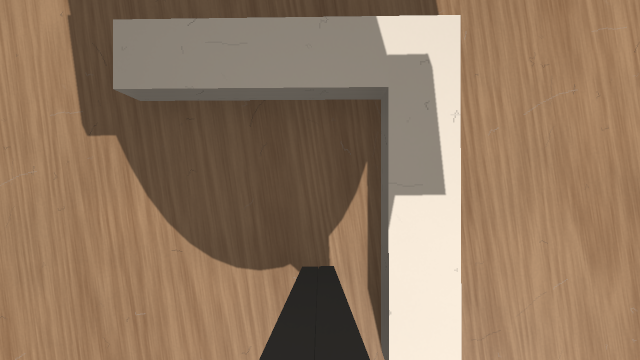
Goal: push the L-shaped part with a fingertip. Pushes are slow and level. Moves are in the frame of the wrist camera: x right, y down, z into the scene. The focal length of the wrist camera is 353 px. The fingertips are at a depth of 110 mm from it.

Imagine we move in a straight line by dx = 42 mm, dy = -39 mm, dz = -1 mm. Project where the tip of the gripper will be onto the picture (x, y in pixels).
[454, 150]

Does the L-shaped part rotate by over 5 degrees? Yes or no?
Yes
